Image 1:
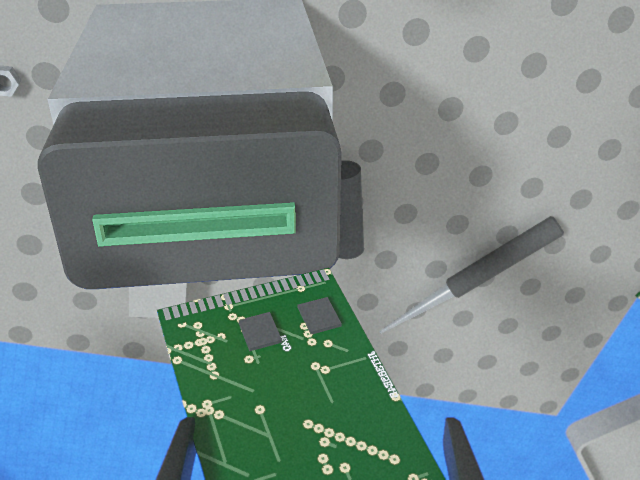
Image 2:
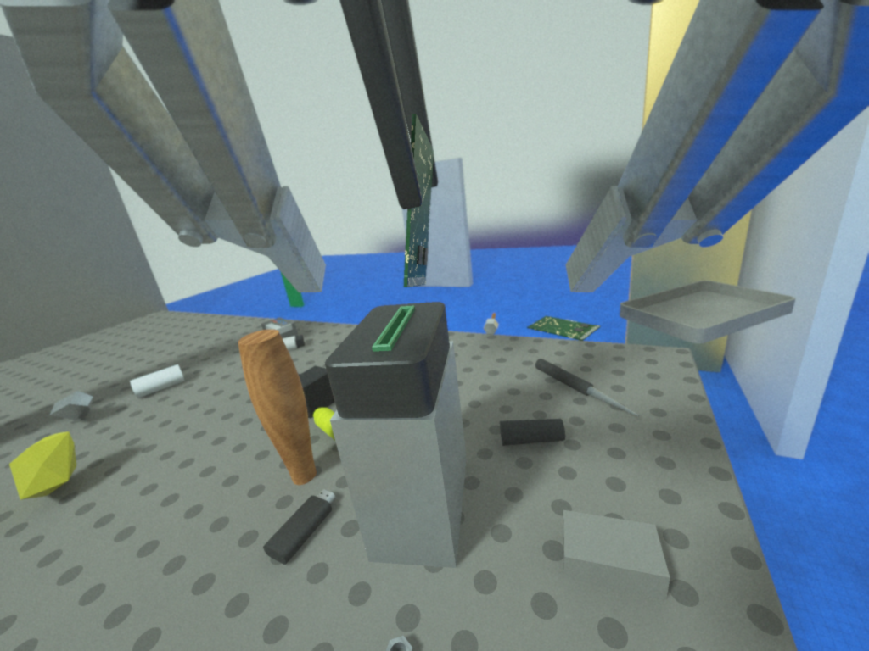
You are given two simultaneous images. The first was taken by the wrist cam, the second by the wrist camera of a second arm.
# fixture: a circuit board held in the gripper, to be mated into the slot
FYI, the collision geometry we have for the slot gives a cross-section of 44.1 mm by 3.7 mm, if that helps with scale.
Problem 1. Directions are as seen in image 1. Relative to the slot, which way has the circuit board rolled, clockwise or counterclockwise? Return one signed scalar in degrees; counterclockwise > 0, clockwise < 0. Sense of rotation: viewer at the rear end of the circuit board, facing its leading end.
-0.2

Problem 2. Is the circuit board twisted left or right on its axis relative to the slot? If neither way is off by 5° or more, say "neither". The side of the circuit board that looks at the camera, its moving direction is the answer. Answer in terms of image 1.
neither

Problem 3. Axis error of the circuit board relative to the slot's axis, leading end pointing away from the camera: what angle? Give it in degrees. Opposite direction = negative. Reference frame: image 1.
-7.6

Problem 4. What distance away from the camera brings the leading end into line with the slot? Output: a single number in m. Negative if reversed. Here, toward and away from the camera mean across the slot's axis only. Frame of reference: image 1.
-0.0084

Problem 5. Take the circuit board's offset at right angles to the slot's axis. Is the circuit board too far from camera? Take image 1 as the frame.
Yes

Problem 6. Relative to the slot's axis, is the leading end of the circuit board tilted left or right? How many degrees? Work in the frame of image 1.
left, 15.0°

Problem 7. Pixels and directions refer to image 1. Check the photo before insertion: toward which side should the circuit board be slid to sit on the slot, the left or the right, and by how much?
The left, 11.6 mm

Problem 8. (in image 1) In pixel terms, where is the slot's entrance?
(196, 227)

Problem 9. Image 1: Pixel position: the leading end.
(245, 289)

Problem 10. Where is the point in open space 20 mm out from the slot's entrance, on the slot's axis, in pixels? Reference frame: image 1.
(194, 277)

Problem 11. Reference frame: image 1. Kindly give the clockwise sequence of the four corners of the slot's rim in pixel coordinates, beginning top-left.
(102, 226), (287, 215), (287, 228), (105, 239)

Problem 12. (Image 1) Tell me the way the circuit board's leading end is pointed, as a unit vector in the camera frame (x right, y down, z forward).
[-0.36, -0.64, 0.68]

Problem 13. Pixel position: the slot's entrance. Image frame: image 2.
(395, 323)

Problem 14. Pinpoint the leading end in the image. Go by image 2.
(415, 285)

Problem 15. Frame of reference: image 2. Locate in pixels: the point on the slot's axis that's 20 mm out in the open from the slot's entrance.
(388, 281)

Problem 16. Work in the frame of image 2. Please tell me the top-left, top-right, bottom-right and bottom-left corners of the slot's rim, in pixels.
(402, 307), (409, 306), (386, 343), (377, 343)

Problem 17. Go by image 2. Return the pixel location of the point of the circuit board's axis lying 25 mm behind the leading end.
(418, 231)

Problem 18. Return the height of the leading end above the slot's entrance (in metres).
0.0139 m

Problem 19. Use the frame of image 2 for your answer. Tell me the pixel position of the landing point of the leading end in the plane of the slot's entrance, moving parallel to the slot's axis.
(419, 313)

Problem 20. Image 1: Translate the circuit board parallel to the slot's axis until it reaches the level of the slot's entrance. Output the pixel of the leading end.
(244, 255)

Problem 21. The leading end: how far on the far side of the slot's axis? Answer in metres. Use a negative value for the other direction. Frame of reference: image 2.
0.0080

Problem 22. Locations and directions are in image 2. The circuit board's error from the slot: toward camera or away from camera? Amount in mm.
Away from camera, 8.0 mm.
